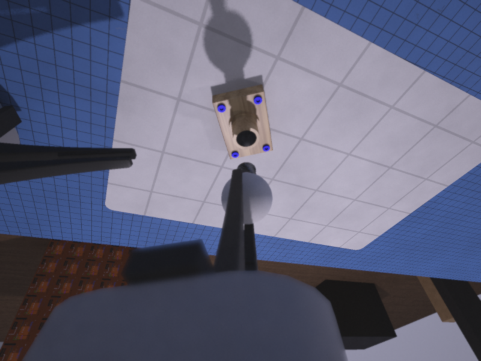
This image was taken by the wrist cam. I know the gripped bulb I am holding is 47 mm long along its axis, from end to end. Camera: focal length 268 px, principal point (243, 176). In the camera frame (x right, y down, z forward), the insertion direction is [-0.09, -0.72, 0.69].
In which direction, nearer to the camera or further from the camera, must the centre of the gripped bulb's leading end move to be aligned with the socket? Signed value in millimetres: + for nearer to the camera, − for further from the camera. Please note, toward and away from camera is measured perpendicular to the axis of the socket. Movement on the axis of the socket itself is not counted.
+7.8

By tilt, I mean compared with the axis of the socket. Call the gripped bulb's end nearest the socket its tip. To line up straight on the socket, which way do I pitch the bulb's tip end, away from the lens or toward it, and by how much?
Toward the lens, 13°

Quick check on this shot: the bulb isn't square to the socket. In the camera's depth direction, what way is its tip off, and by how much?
Away from the camera, 13°

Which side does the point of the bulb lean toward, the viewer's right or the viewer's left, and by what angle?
The viewer's right, 4°

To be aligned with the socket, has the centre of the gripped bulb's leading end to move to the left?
no

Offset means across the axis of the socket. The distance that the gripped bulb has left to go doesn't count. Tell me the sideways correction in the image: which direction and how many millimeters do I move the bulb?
Right, 3.4 mm

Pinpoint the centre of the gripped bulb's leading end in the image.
(246, 170)

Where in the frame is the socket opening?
(246, 138)

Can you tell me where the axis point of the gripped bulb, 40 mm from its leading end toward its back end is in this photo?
(247, 206)

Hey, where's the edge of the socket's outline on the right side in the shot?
(256, 137)

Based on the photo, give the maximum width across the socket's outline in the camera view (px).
21 px

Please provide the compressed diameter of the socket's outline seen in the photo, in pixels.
16 px

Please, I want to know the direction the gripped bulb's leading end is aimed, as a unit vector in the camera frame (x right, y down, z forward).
[0.00, -0.55, 0.84]

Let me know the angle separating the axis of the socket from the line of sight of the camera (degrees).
38 degrees

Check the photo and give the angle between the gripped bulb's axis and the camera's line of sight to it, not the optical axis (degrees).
32 degrees

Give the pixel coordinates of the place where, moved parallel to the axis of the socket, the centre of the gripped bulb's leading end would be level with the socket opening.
(243, 147)

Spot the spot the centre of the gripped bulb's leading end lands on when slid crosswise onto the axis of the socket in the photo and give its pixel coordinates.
(250, 161)
